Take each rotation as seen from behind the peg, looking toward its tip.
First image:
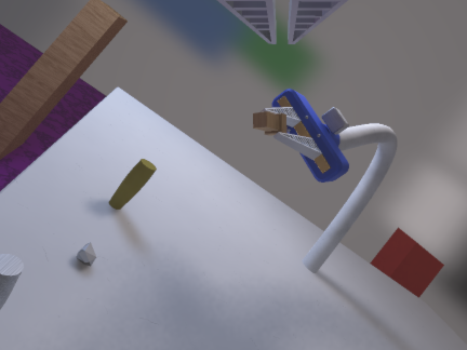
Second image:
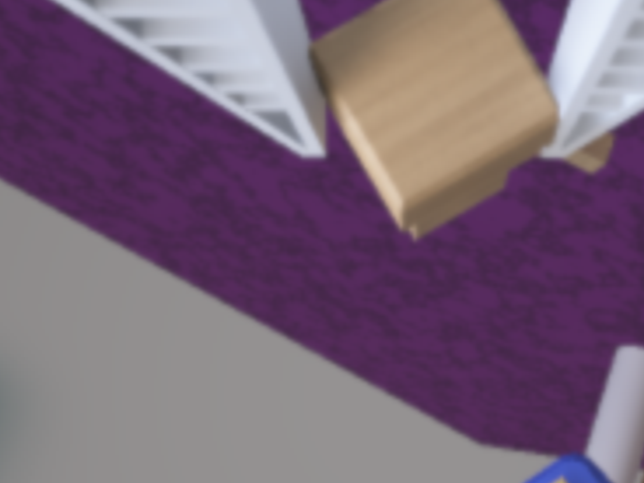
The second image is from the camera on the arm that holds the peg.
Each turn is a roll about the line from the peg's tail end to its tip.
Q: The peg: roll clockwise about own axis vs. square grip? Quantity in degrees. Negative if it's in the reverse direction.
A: -30.8

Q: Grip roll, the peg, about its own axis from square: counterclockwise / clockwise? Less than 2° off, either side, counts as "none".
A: Counterclockwise

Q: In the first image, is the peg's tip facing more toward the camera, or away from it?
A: Toward
